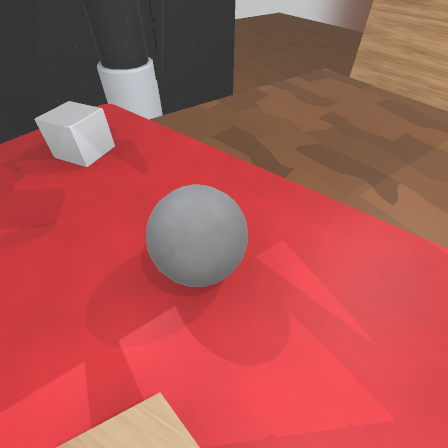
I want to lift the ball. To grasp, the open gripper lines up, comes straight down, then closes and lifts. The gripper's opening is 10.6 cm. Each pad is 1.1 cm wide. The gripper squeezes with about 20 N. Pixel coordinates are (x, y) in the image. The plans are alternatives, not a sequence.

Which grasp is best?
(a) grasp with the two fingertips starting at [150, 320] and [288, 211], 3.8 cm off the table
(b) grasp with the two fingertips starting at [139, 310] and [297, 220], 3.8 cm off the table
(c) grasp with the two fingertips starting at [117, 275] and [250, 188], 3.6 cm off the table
(c)

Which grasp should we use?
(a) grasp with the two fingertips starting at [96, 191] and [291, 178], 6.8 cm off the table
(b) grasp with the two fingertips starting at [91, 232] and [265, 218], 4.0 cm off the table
(b)

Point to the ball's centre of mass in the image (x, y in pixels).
[197, 235]

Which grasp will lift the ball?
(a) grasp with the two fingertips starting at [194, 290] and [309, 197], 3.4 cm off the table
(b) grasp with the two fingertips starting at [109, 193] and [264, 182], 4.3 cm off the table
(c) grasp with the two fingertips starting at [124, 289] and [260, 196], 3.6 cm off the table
(c)

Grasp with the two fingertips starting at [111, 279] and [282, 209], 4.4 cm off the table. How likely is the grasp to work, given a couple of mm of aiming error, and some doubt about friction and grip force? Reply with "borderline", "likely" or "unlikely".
borderline
